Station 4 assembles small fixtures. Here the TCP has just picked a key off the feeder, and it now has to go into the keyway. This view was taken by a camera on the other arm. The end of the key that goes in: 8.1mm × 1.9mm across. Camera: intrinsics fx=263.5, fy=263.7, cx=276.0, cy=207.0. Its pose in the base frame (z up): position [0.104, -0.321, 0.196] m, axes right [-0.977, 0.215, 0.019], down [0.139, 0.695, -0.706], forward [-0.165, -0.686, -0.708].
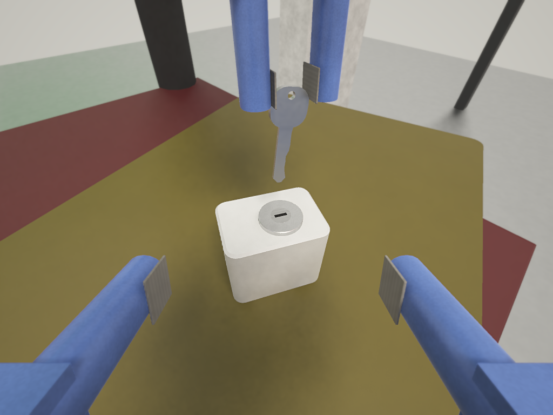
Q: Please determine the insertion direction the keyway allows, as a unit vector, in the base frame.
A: [0.00, 0.00, -1.00]
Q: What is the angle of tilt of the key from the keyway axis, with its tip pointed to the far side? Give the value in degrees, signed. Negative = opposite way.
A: -8.0
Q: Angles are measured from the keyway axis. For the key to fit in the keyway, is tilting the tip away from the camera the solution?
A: Yes
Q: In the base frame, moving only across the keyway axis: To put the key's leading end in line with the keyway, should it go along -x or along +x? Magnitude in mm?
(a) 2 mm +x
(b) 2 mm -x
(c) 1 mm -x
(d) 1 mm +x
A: b
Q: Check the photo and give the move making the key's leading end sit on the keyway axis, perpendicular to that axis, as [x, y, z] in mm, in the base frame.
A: [-2.1, 1.1, 0.0]
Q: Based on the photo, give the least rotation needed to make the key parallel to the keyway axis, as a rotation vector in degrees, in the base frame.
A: [-6, 7, 0]
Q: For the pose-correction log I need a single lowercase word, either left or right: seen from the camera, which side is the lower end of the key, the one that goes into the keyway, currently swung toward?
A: left
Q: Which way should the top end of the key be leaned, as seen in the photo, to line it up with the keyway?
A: Left
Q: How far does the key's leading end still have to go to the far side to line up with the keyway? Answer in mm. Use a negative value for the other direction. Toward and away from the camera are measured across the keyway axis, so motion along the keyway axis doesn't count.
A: -1
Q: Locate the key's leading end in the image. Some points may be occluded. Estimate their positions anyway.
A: [278, 181]
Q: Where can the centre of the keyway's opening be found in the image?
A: [280, 215]
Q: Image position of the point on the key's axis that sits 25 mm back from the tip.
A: [283, 142]
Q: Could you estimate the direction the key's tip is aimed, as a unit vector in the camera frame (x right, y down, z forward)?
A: [-0.11, 0.79, 0.60]
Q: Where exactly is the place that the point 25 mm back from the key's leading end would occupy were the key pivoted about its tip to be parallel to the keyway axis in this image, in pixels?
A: [279, 145]
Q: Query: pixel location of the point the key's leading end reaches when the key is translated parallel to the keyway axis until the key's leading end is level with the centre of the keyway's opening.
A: [277, 214]
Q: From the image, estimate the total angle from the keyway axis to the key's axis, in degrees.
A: 9.5
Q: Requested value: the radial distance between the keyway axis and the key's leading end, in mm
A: 2
